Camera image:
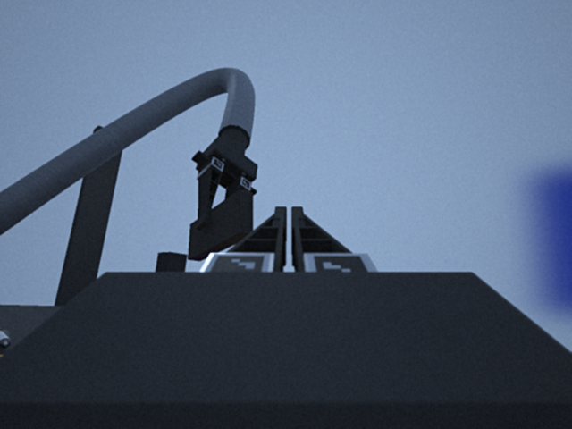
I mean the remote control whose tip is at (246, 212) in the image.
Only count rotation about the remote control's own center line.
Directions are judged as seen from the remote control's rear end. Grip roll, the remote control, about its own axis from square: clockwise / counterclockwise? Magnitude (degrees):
Clockwise, 18 deg
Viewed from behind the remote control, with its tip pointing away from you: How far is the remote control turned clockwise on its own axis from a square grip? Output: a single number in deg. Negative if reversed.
18
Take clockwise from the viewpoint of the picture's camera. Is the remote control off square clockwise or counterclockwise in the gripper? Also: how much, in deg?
Counterclockwise, 18 deg
